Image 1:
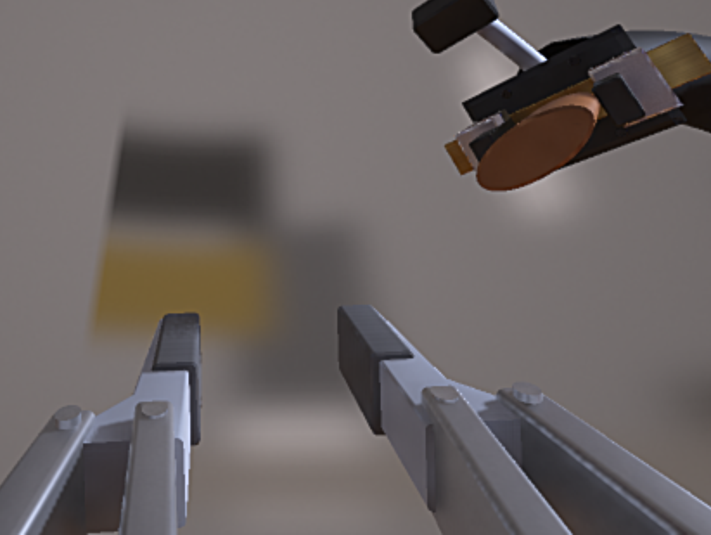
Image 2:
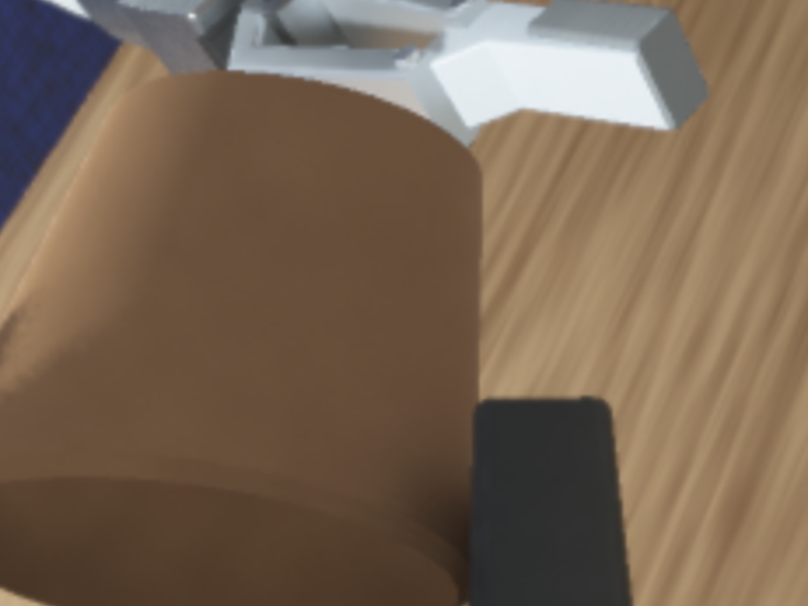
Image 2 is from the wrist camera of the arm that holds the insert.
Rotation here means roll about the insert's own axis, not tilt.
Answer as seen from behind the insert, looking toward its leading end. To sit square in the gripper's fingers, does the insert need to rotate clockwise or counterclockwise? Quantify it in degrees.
12° counterclockwise
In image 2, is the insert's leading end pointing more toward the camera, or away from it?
away
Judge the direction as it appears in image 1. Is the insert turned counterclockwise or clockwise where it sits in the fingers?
counterclockwise
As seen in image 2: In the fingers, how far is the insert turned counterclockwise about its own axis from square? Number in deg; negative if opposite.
-12
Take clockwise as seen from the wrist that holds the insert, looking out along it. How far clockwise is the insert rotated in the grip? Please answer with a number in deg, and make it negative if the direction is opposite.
12
